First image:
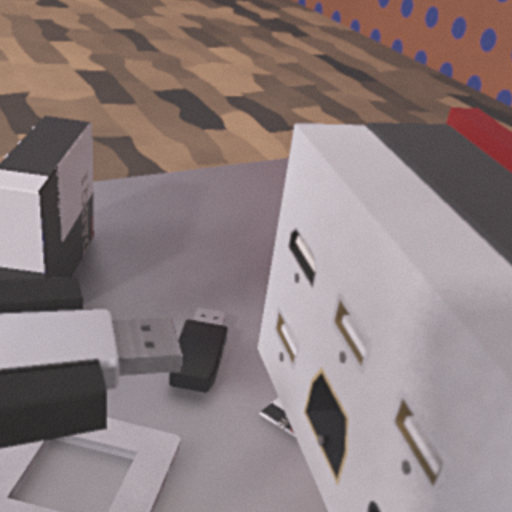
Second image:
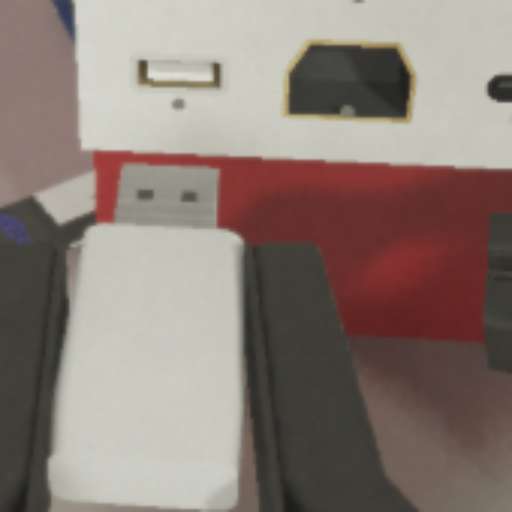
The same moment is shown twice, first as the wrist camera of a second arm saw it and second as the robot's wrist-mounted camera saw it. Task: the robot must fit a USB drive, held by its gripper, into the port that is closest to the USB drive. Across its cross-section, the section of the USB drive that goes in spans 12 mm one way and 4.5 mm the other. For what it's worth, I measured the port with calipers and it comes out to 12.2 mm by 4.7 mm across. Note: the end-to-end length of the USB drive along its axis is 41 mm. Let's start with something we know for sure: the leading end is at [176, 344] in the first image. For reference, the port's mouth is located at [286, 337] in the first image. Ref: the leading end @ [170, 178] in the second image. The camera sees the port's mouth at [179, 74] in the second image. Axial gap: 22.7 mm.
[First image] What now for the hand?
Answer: It's lined up and straight, so slide it straight in.
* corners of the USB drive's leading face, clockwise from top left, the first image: [171, 316], [182, 353], [181, 372], [170, 334]
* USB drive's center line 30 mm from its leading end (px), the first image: [15, 353]
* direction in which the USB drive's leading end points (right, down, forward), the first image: [0.96, -0.06, 0.26]
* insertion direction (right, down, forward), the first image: [0.96, -0.06, 0.26]
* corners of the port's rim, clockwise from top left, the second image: [137, 59], [222, 62], [221, 89], [137, 86]
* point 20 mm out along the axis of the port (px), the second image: [171, 164]
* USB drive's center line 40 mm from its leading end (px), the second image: [143, 474]
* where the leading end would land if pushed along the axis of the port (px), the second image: [179, 74]
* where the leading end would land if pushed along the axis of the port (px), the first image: [286, 337]
